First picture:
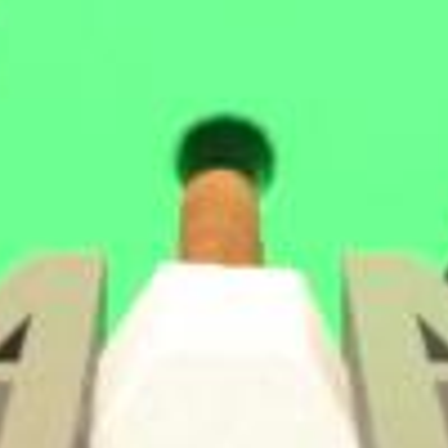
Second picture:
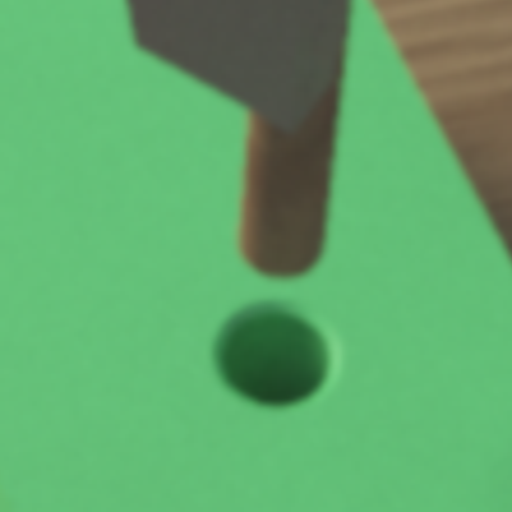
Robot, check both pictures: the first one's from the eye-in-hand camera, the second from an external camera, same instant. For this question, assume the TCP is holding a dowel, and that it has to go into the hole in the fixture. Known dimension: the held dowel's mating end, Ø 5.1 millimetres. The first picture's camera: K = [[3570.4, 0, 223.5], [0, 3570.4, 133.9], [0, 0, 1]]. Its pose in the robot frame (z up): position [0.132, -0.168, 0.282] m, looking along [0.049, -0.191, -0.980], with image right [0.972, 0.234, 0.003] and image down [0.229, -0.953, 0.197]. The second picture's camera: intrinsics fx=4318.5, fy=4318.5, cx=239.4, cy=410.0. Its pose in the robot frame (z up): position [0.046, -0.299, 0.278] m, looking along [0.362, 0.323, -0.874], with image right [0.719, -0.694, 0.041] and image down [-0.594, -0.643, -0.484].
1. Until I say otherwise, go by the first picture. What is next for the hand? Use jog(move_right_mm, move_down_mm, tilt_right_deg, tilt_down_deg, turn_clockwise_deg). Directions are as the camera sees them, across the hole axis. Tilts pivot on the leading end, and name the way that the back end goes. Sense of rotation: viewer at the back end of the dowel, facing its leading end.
jog(0.4, 0.2, 0, 0, 0)

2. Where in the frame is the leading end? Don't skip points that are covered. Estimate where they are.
(219, 208)

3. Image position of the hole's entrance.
(225, 168)

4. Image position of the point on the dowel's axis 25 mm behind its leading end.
(221, 306)

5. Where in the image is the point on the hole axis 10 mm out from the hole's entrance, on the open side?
(226, 201)

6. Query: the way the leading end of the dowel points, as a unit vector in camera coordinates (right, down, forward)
[-0.01, -0.20, 0.98]

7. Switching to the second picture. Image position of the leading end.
(281, 246)

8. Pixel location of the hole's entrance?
(277, 354)

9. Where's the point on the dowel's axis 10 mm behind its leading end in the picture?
(290, 153)

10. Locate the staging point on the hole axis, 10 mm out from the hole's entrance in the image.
(285, 269)

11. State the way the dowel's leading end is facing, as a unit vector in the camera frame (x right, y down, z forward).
[-0.04, 0.49, 0.87]

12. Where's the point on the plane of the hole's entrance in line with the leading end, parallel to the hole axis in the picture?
(270, 357)

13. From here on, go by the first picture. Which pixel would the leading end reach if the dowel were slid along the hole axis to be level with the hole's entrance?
(219, 165)
